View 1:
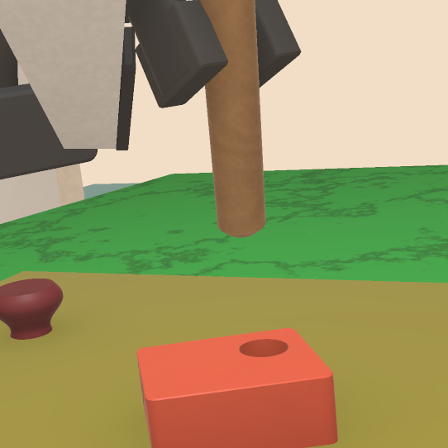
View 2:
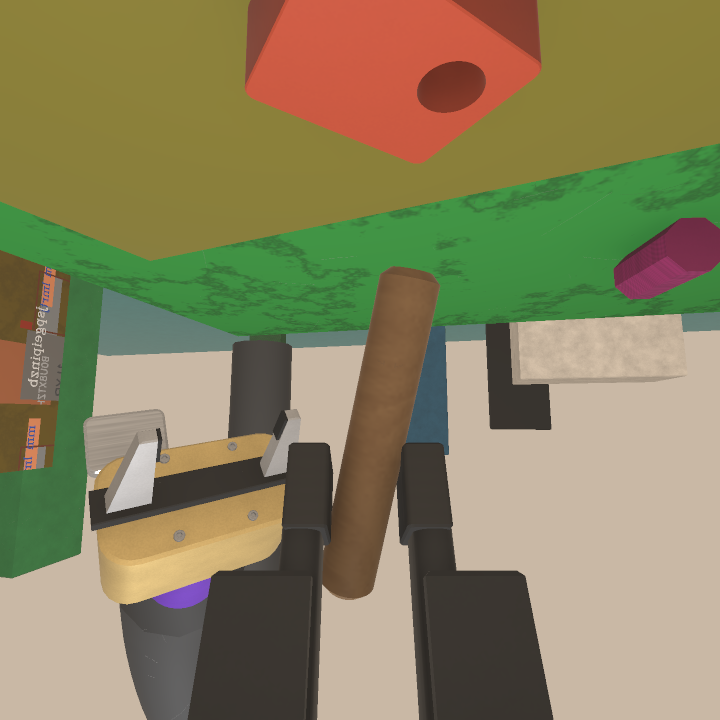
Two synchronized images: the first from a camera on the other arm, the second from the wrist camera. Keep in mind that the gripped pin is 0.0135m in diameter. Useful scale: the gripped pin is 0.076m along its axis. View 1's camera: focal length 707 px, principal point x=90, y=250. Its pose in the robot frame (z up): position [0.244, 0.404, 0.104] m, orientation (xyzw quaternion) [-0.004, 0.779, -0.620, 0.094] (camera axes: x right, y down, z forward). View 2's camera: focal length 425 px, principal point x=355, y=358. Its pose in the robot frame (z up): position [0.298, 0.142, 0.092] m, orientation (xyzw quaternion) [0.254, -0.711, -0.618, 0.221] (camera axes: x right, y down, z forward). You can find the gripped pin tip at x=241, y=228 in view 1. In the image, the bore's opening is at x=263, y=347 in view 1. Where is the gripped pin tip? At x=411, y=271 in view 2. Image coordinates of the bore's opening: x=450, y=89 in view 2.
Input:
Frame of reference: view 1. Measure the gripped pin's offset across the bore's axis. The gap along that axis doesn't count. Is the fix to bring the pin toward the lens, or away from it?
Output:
Away from the lens, 9.6 mm.
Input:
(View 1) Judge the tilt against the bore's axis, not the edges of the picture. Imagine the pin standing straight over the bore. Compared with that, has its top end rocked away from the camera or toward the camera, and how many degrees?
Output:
Toward the camera, 18 degrees.
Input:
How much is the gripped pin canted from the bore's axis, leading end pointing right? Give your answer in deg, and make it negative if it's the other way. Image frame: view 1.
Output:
-2
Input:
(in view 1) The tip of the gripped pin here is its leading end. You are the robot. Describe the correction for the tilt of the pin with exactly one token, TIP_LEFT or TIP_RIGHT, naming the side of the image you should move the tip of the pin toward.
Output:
TIP_RIGHT
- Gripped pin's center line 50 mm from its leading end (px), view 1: x=229, y=56
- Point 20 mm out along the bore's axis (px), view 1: x=257, y=285
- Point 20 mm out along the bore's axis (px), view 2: x=453, y=173
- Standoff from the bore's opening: 40.1 mm
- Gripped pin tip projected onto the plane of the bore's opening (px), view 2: x=408, y=105
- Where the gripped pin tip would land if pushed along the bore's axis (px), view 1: x=254, y=360
